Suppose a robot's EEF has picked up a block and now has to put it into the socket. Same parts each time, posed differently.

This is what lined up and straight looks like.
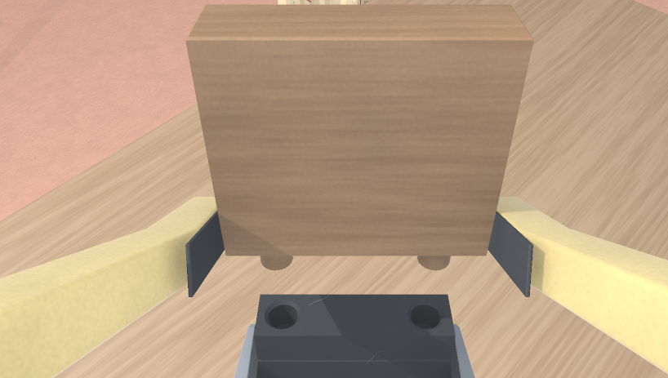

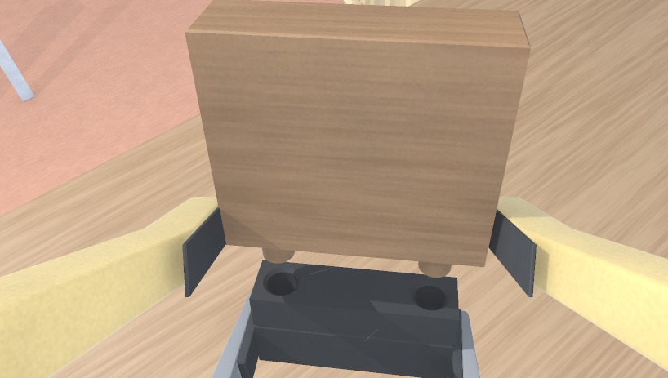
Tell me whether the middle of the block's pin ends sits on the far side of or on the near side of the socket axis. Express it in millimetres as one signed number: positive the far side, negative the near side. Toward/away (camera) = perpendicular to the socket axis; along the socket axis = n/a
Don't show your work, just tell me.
0.0
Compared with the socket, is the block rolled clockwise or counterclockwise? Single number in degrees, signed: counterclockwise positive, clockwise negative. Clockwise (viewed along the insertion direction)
0
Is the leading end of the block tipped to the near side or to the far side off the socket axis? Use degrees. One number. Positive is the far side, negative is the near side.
0
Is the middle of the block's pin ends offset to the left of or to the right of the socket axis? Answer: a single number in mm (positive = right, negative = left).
0.0
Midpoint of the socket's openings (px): (355, 288)
